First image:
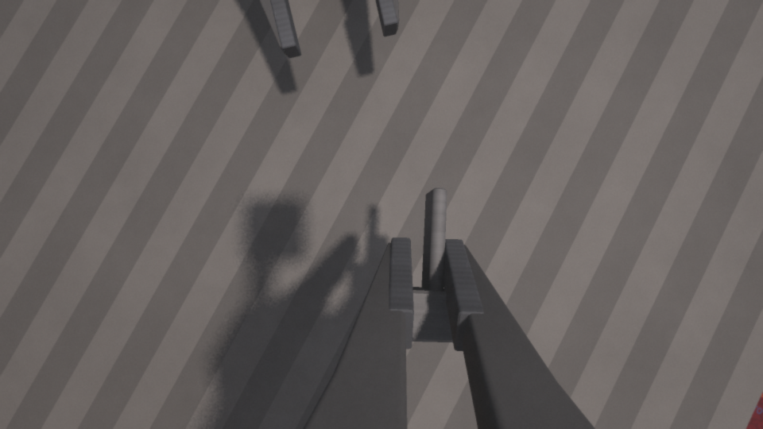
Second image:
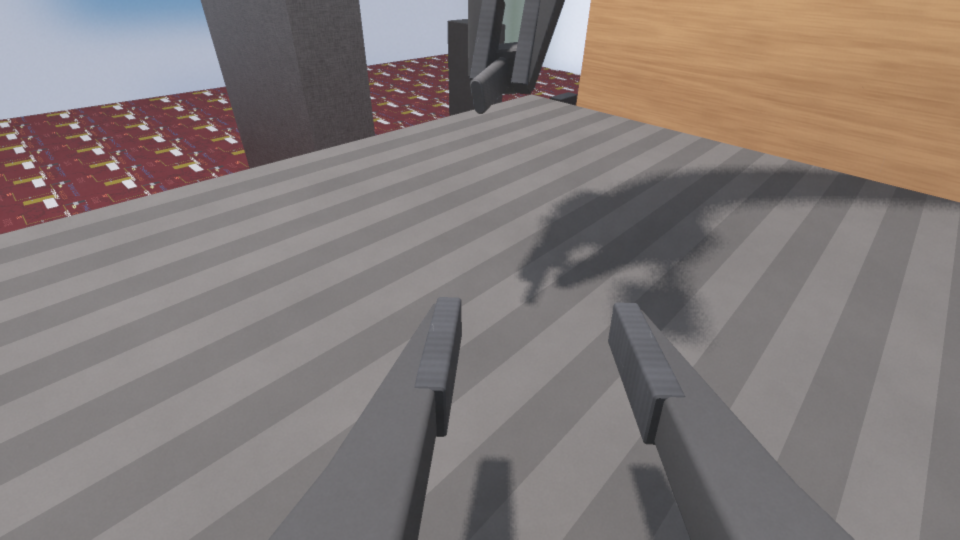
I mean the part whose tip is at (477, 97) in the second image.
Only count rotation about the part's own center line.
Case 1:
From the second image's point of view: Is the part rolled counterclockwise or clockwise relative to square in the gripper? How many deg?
counterclockwise, 10.1 degrees
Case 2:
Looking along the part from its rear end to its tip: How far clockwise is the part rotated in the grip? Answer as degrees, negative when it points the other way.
10.1
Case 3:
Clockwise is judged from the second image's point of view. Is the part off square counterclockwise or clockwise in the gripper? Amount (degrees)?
counterclockwise, 10.1 degrees
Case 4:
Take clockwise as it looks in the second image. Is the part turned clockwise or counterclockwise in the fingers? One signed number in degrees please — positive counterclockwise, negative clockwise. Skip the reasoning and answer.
10.1
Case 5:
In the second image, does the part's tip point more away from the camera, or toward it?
toward
